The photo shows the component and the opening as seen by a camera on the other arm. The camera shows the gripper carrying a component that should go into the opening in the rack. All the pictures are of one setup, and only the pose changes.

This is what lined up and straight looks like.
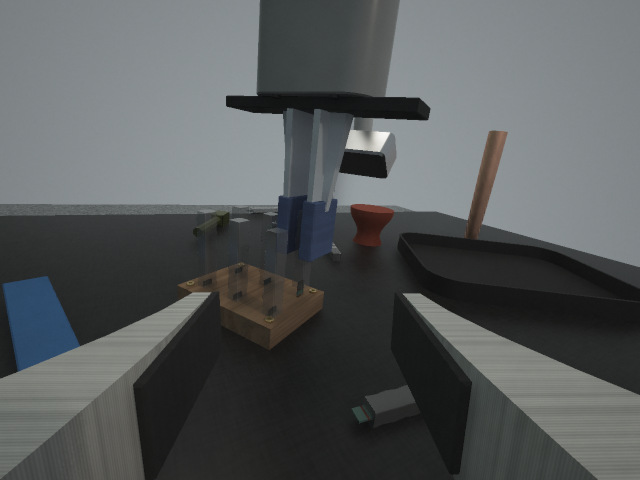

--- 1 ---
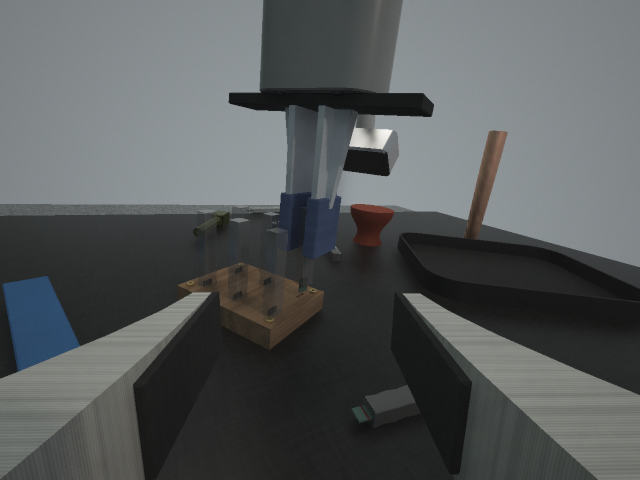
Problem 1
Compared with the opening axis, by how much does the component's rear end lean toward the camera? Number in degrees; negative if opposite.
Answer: 0
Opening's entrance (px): (299, 295)
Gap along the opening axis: 2.7 mm

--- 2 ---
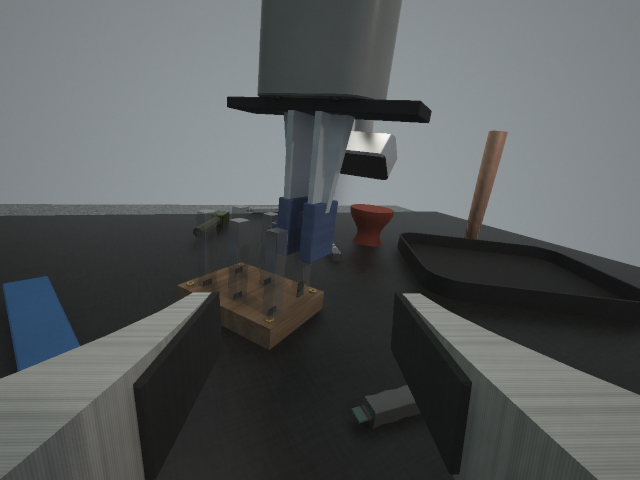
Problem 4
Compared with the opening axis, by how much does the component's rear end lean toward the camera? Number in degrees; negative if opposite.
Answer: 0
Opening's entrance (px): (299, 295)
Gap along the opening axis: 0.2 mm

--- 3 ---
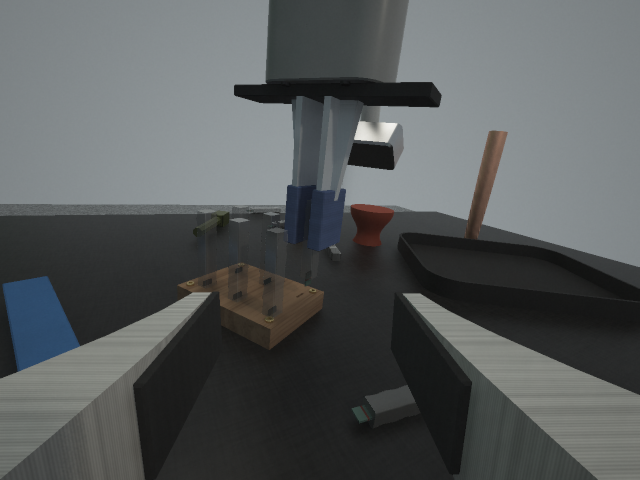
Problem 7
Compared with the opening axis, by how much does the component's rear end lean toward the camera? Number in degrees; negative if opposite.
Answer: 0
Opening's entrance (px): (299, 295)
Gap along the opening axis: 7.3 mm

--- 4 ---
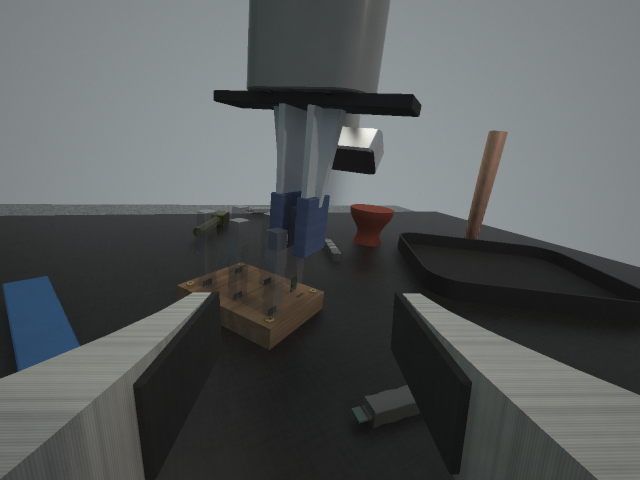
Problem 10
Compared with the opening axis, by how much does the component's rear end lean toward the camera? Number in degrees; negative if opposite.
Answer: 0
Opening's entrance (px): (299, 295)
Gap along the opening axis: 2.6 mm

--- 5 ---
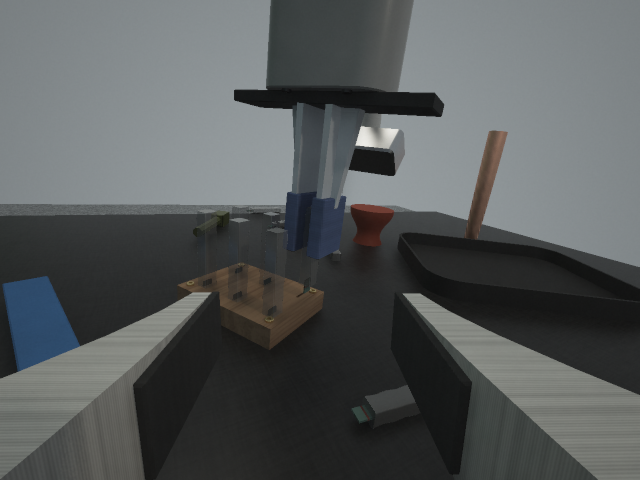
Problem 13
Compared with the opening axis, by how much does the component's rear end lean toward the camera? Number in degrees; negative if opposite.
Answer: 0
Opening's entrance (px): (299, 295)
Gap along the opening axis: 3.6 mm

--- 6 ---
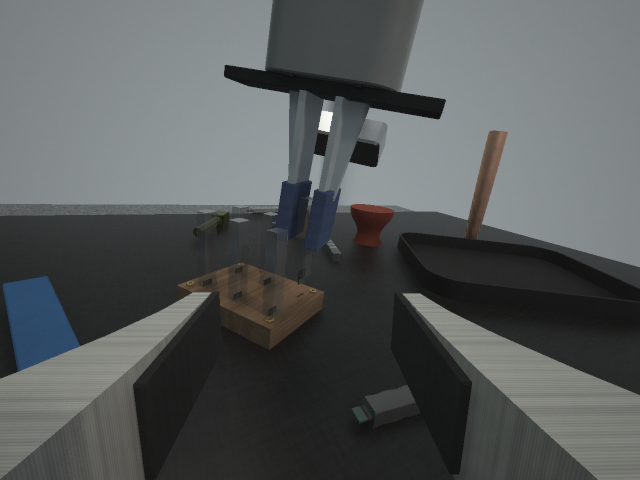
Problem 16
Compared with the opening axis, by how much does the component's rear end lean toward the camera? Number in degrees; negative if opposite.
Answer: 0
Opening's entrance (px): (299, 295)
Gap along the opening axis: 8.5 mm

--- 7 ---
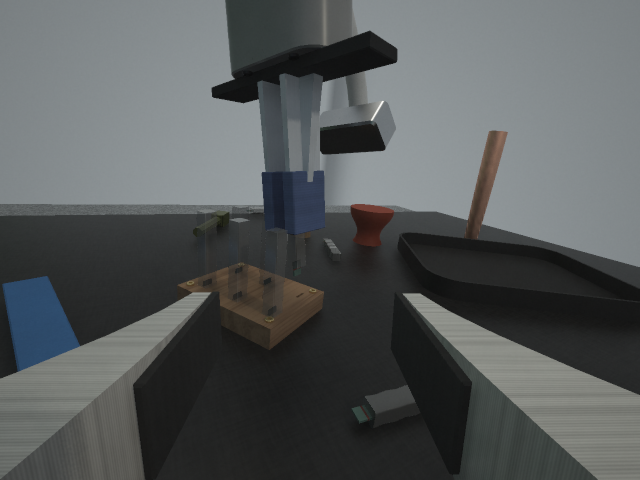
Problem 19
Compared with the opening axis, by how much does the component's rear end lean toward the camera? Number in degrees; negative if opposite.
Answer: -4
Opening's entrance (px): (299, 295)
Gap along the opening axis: 15.4 mm
